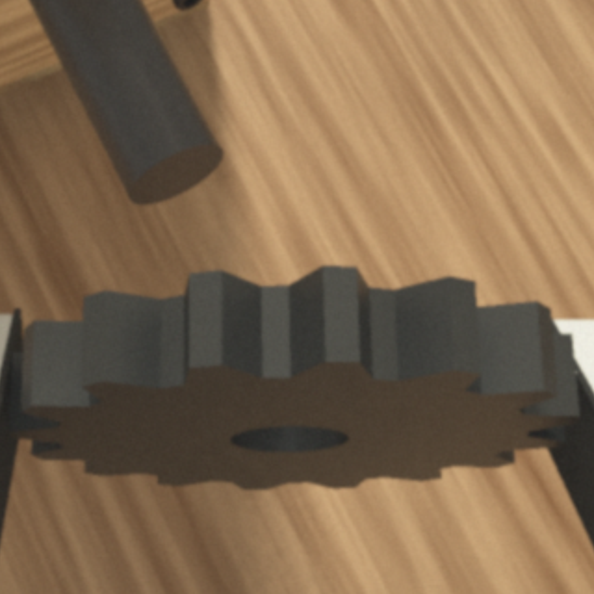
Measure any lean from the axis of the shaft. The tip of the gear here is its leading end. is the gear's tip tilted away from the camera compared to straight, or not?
yes

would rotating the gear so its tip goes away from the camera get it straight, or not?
no

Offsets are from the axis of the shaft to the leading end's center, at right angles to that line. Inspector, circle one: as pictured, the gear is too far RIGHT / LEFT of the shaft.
Right

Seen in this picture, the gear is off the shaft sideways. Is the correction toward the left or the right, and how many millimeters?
Toward the left, 1 mm

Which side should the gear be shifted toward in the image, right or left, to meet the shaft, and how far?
Left, 1 mm

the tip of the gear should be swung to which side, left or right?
left

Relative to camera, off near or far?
Near
